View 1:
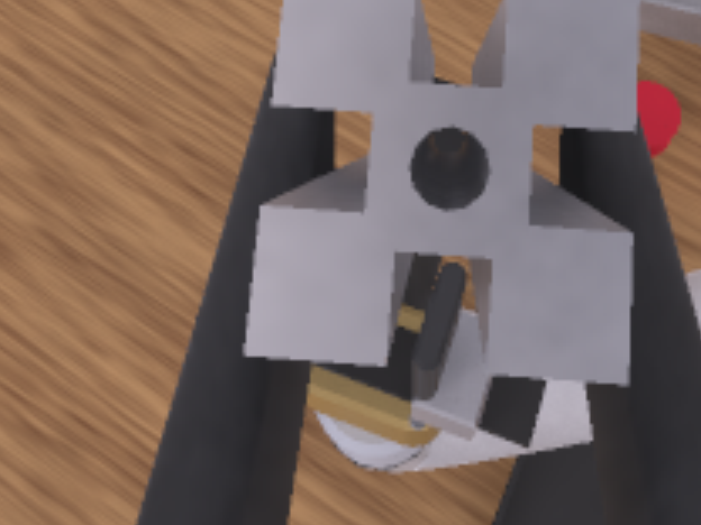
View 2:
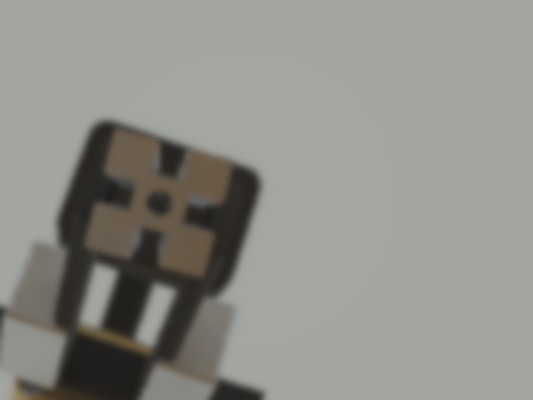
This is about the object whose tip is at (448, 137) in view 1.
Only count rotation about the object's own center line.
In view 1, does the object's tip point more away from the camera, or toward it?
Away
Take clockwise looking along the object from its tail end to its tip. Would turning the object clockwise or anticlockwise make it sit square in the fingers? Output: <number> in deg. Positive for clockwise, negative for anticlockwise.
-4
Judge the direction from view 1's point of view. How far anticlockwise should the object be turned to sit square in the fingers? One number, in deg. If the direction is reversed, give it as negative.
4
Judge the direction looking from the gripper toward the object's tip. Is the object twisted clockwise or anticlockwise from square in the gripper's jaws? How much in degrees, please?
Clockwise, 4°
